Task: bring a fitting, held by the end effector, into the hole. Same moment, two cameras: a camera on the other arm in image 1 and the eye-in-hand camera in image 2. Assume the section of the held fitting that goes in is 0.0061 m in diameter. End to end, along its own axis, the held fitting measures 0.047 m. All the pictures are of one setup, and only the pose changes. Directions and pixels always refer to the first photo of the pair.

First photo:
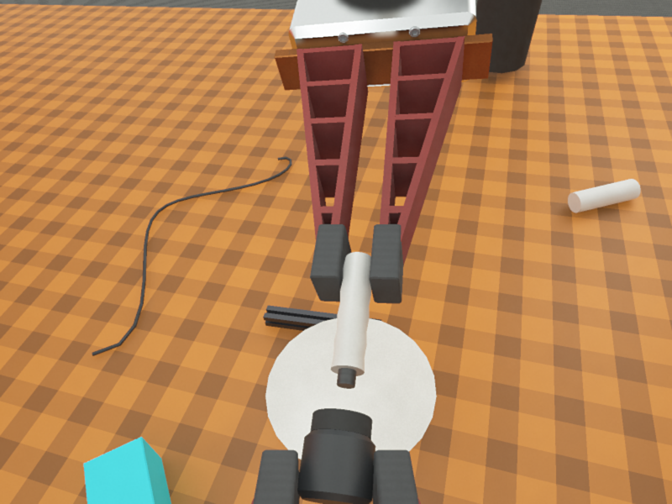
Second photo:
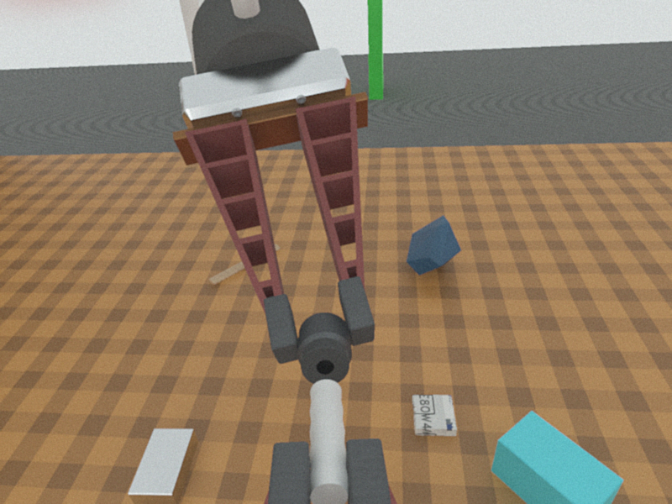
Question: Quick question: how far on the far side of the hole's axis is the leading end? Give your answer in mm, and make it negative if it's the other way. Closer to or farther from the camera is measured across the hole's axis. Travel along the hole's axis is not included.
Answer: 0
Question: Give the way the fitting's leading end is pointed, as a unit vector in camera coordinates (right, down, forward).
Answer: [-0.12, 0.85, -0.52]

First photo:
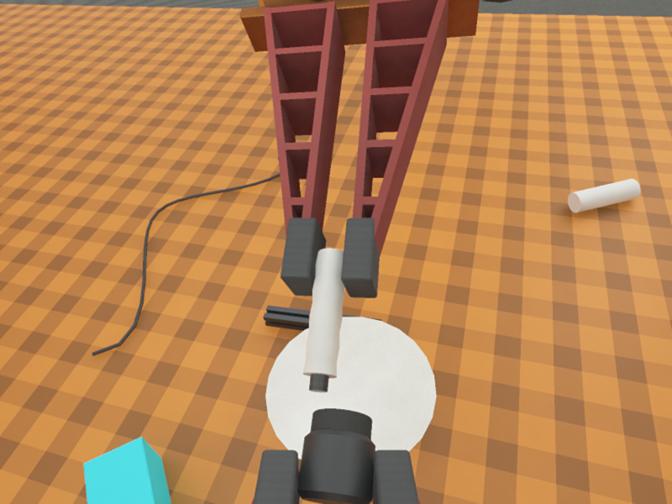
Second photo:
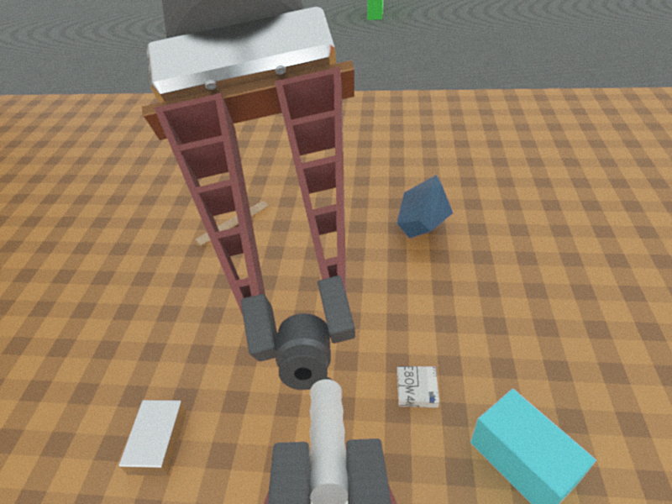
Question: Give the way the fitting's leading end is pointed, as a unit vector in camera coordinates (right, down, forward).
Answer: [-0.09, 0.92, -0.39]
